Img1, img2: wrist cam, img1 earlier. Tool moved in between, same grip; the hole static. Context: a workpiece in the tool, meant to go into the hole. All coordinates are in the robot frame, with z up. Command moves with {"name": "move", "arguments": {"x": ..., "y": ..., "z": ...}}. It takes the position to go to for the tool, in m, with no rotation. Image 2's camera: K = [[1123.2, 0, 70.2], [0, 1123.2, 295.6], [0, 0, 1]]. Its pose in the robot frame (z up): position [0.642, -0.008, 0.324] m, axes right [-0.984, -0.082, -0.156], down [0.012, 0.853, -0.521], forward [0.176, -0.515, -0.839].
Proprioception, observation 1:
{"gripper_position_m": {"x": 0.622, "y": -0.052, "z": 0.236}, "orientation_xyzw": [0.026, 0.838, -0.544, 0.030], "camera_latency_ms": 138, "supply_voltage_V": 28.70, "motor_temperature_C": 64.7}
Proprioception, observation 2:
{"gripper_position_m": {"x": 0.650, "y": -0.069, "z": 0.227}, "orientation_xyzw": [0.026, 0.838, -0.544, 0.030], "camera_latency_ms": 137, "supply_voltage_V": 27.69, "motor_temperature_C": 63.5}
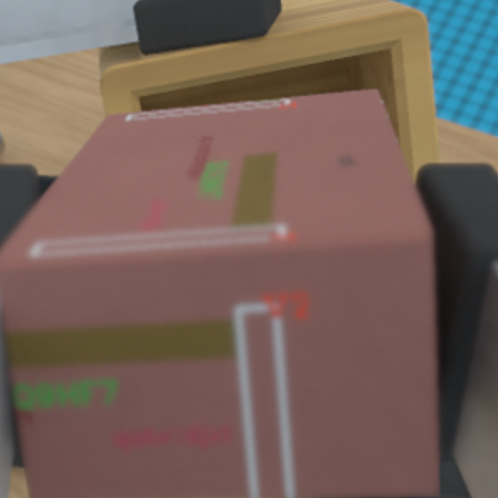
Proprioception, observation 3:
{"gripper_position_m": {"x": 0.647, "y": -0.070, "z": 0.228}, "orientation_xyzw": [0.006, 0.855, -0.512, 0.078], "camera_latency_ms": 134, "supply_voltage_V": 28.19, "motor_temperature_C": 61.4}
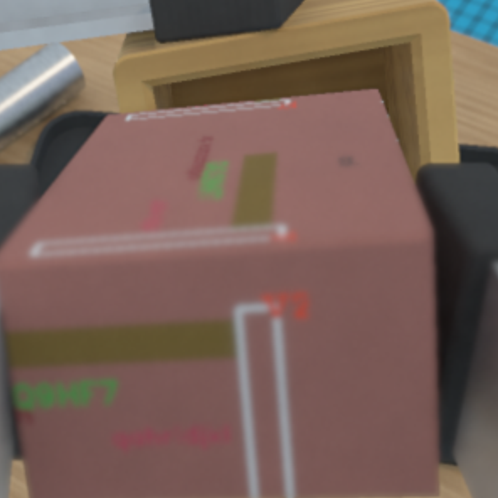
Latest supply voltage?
28.19 V
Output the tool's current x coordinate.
0.647
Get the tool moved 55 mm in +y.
{"name": "move", "arguments": {"x": 0.647, "y": -0.015, "z": 0.228}}
